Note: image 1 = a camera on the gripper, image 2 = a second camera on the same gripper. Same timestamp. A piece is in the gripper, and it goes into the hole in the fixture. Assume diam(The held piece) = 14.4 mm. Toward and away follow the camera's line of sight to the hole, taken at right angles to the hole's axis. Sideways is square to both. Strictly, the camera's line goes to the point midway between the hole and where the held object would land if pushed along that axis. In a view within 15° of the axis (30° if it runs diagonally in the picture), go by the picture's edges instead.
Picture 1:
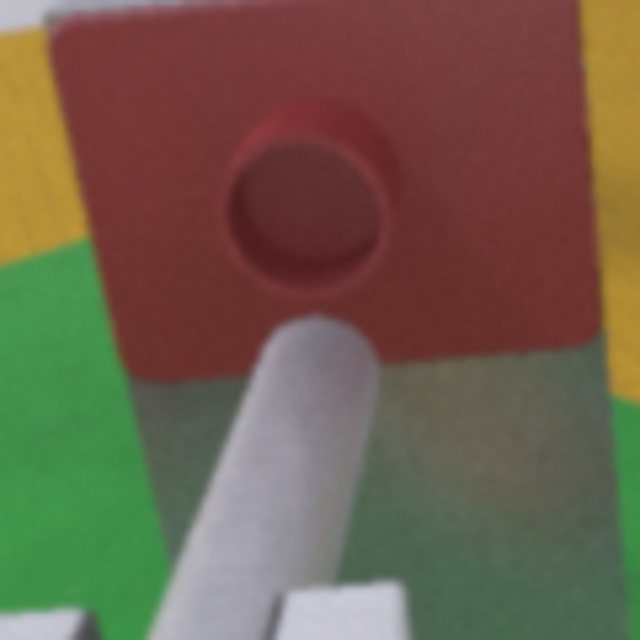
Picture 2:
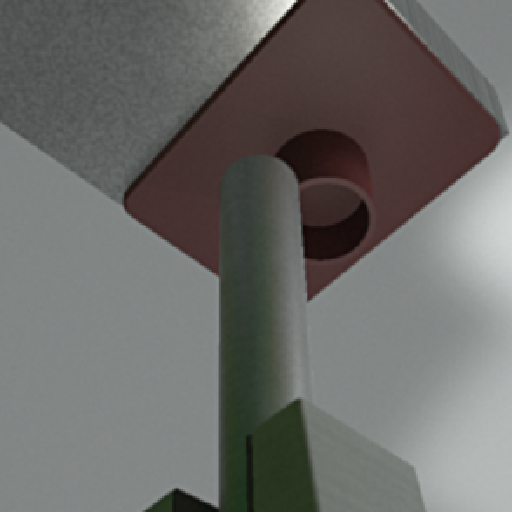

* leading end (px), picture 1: (320, 372)
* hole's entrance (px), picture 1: (303, 218)
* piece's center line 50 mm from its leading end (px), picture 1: (251, 596)
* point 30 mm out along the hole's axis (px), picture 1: (263, 312)
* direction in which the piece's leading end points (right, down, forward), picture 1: [0.00, -0.44, 0.90]
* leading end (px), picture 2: (258, 190)
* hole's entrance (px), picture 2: (324, 223)
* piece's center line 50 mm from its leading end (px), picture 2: (266, 394)
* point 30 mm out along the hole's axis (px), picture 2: (334, 330)
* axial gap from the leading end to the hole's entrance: 5.9 mm
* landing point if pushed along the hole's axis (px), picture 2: (258, 170)
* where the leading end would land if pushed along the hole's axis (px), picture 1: (326, 353)
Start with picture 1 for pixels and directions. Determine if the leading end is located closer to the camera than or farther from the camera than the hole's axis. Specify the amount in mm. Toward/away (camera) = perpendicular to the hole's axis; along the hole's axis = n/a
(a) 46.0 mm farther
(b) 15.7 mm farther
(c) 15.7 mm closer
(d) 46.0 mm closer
b
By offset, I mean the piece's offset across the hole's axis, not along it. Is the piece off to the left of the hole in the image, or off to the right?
It's off to the right.
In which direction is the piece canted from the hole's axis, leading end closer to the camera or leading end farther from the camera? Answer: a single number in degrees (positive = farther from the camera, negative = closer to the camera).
0.0
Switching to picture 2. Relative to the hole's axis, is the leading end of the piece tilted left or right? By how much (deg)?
0.0°
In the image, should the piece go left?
No
